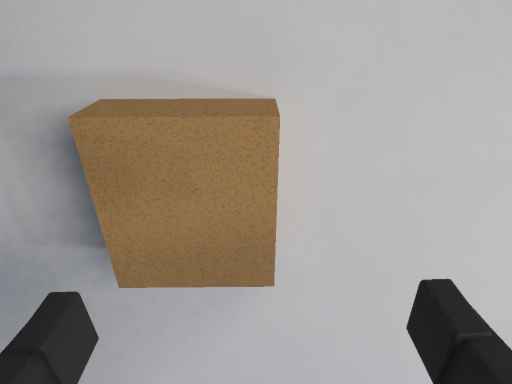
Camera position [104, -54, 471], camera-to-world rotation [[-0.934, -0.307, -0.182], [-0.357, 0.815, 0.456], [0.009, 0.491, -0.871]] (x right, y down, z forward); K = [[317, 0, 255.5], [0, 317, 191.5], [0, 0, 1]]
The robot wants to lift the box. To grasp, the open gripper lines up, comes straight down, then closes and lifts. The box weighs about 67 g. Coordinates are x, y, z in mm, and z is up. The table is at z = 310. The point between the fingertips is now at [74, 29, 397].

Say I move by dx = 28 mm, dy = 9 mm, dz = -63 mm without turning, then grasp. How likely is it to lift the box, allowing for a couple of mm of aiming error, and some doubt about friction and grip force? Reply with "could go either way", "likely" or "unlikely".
likely

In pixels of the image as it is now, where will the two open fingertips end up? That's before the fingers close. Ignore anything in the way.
[86, 210] and [300, 202]

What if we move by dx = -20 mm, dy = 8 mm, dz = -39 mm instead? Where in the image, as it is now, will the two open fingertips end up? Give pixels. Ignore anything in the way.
[168, 267] and [401, 259]

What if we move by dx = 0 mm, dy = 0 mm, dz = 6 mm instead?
[82, 330] and [419, 319]

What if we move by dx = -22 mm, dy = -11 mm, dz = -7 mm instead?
[166, 294] and [473, 284]
